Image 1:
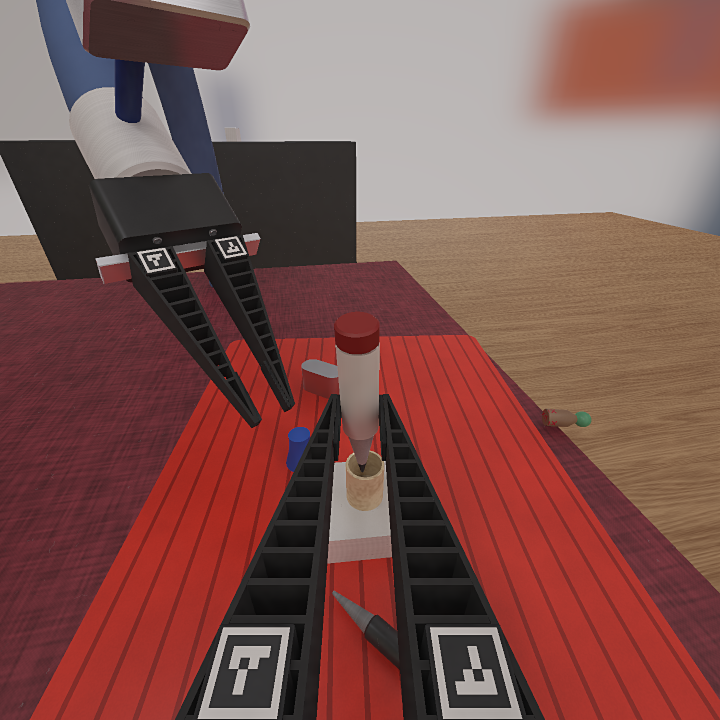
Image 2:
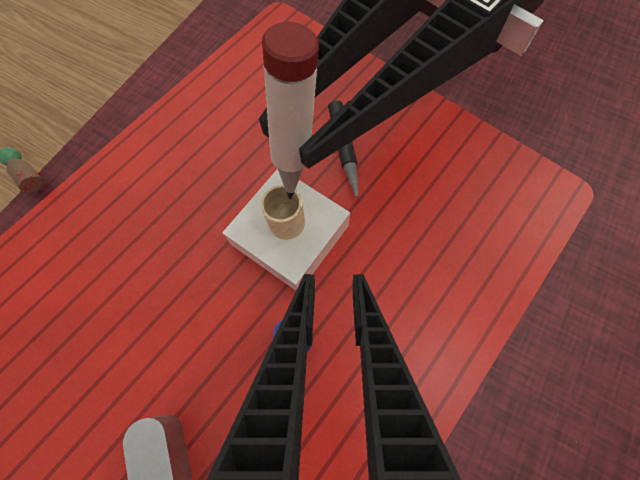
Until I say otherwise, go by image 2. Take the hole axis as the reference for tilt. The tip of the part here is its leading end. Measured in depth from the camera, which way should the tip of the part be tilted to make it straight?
Away from the camera
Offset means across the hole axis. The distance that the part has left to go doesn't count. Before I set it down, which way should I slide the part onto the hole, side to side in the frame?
Left
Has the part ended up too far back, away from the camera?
Yes
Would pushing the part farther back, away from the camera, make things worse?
Yes
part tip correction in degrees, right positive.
7
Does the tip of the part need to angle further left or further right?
Further right
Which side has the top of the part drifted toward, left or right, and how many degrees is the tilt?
Right, 7°
